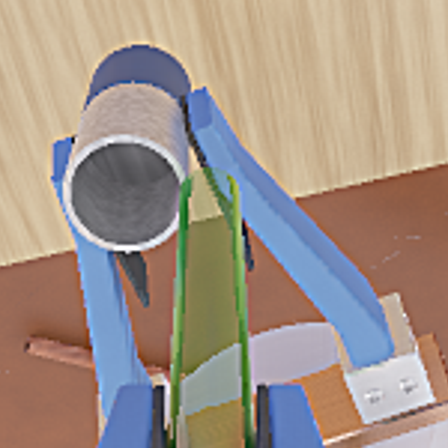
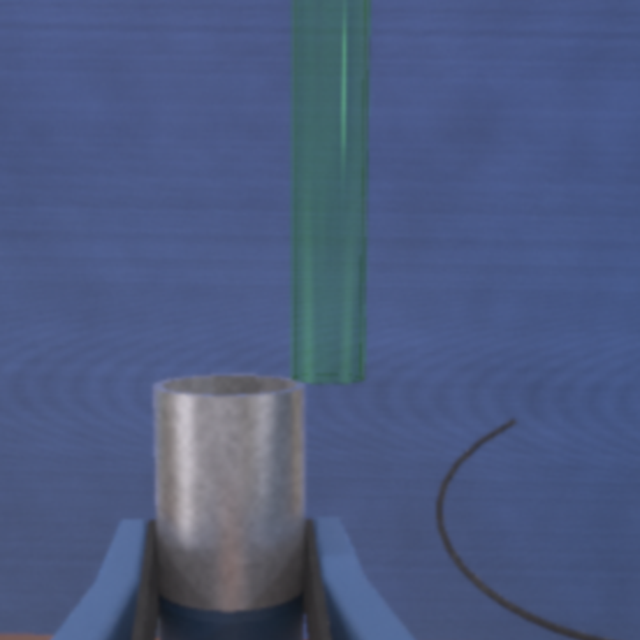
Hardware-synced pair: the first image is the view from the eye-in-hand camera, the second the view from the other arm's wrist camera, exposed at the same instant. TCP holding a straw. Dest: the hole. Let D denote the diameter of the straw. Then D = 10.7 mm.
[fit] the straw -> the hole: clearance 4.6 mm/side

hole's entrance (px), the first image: [125, 194]
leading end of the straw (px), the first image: [209, 195]
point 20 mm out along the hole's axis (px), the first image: [118, 239]
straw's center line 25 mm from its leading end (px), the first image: [210, 253]
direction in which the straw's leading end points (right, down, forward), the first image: [-0.02, -0.40, 0.91]
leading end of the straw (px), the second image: [328, 378]
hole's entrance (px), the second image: [229, 384]
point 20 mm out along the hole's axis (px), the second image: [227, 248]
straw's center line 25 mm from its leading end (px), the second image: [329, 200]
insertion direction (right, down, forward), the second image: [0.01, 0.98, 0.18]
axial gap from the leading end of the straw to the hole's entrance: 1 mm
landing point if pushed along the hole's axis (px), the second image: [327, 388]
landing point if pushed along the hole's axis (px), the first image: [209, 191]

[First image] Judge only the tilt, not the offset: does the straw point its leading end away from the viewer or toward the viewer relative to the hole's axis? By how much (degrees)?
0°

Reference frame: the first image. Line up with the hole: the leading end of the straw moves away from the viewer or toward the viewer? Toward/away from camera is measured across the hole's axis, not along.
away

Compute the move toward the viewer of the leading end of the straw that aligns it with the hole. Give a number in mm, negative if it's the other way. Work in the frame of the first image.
-2
